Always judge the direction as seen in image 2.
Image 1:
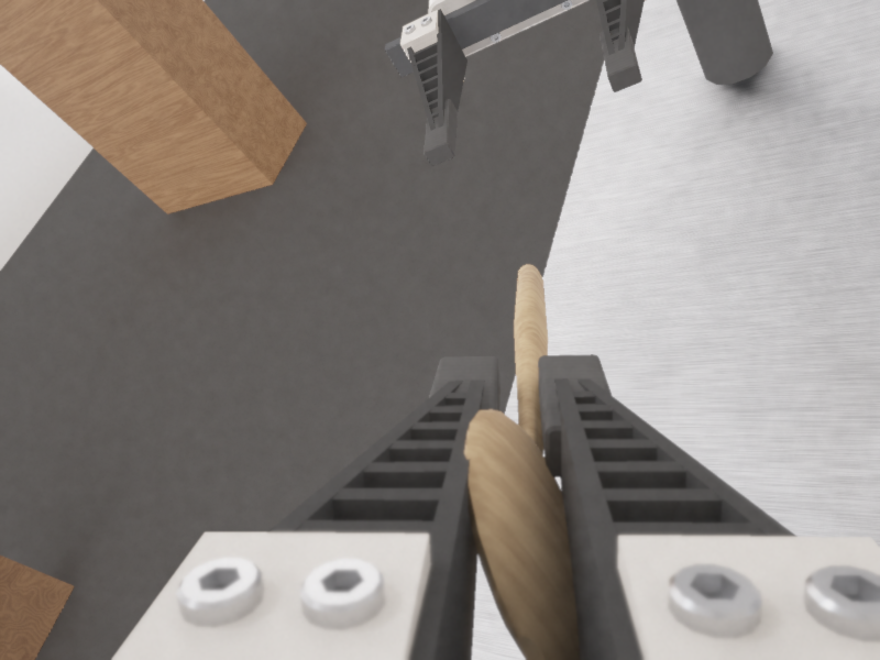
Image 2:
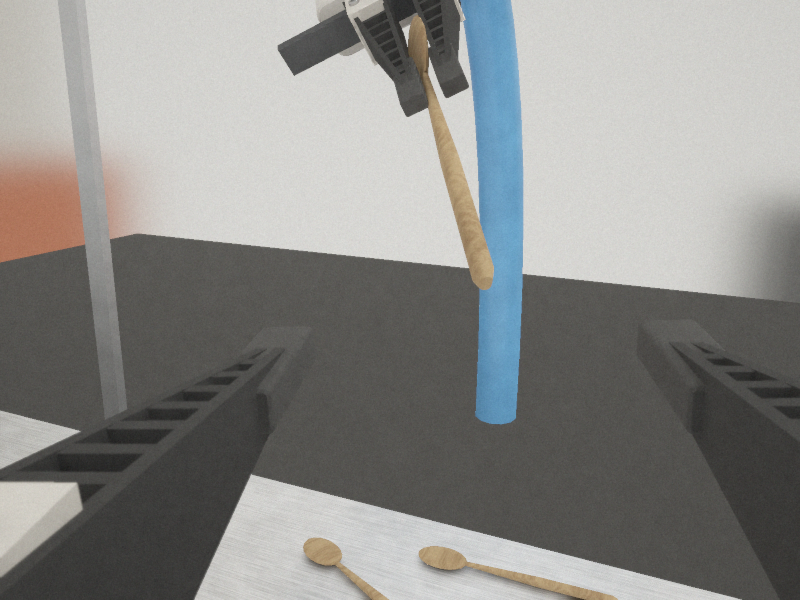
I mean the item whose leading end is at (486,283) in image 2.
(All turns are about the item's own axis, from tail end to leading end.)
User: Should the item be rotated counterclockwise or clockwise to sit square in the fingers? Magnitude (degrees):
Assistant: counterclockwise, 30°
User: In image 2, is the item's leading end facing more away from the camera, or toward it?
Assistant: toward
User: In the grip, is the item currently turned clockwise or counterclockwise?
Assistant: clockwise
